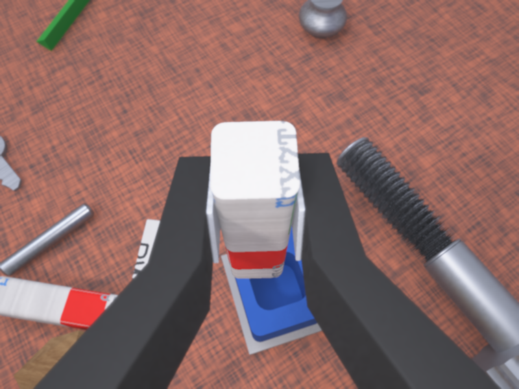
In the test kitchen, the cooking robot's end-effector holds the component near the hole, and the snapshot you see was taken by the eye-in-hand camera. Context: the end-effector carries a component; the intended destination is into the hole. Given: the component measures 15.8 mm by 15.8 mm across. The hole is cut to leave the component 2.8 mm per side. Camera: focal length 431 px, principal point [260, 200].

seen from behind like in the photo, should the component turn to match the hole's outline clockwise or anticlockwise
anticlockwise

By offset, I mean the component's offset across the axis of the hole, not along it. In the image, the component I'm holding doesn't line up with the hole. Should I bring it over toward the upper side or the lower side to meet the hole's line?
upper

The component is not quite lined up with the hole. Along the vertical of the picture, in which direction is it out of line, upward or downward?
Downward

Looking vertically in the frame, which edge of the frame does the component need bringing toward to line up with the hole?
The top edge

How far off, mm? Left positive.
8.0 mm

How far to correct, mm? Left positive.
-8.0 mm
